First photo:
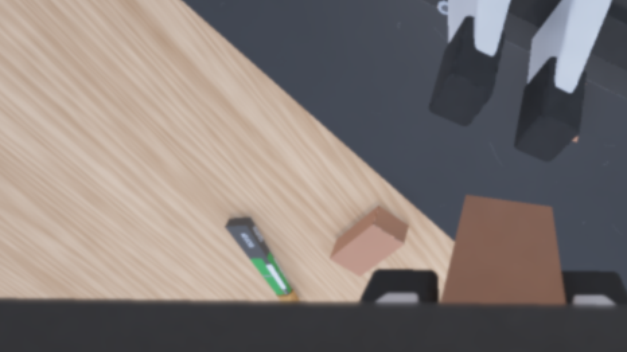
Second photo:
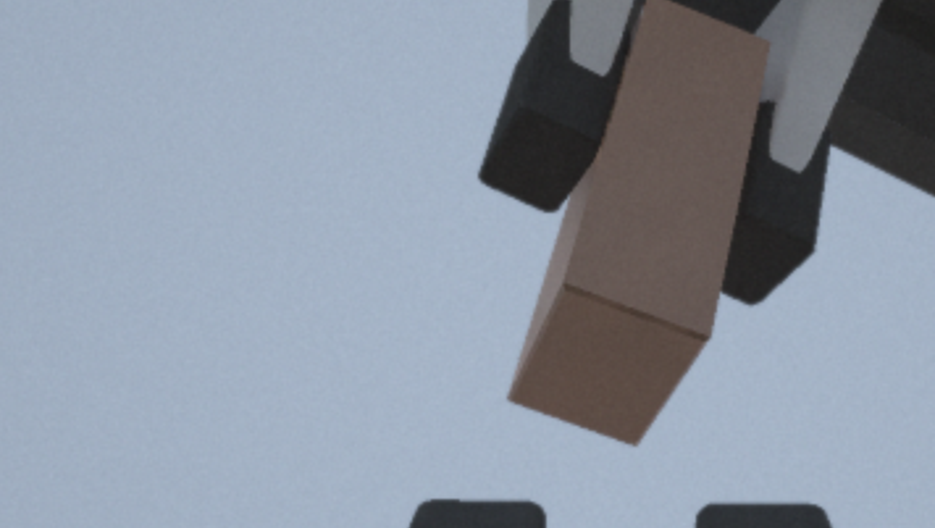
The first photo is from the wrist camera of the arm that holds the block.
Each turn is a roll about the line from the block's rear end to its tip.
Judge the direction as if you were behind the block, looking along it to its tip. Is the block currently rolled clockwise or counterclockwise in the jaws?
Clockwise
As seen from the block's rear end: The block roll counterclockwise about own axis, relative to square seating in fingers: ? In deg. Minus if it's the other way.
-7.4
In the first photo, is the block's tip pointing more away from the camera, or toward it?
Away
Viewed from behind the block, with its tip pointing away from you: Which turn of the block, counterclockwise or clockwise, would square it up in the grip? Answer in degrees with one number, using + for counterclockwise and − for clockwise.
7.4
